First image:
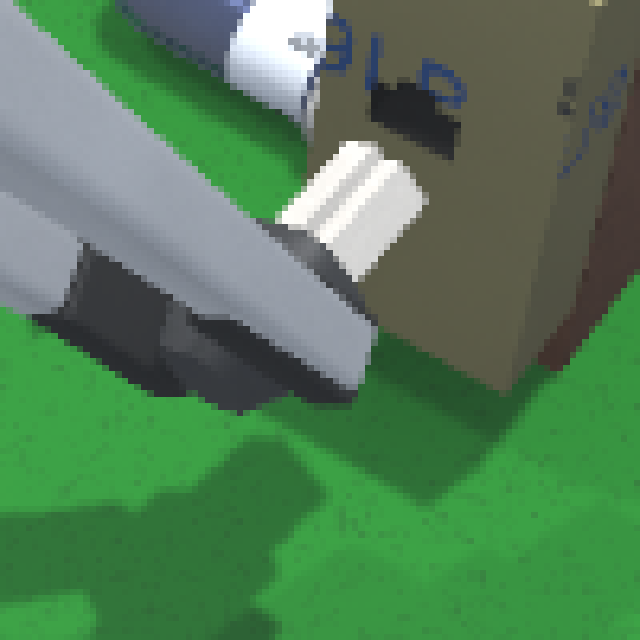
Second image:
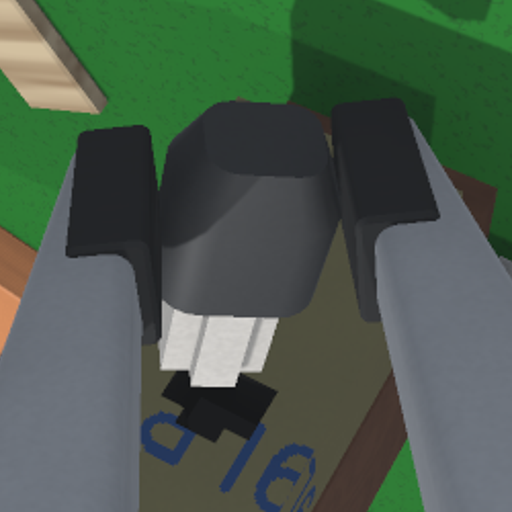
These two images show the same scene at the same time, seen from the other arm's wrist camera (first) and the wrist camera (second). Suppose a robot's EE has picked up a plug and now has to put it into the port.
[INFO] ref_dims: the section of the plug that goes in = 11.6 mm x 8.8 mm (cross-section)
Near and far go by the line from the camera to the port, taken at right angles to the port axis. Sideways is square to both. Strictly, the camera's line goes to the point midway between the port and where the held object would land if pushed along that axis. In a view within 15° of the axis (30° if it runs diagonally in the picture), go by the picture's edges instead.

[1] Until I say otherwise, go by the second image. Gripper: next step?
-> Swing the plug's back end 15° left and 8° closer to the camera, pivoting on its leading end. Roll it 34° clockwise, as seen from its back end. Move the plug 1.8 mm closer to the camera. Then guide it straight in.
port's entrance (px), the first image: (413, 119)
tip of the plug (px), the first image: (384, 174)
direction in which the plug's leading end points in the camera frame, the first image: [0.65, -0.69, 0.31]
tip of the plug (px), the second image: (208, 348)
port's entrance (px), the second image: (219, 393)
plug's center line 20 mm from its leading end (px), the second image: (238, 236)
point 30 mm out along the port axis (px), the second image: (198, 274)
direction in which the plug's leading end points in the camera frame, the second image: [-0.14, 0.62, 0.77]
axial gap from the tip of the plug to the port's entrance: 8.9 mm
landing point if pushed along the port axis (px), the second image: (214, 380)
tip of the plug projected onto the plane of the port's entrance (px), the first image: (422, 131)
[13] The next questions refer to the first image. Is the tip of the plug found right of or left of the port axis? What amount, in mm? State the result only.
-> 1.7 mm right
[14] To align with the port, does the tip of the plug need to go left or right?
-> left
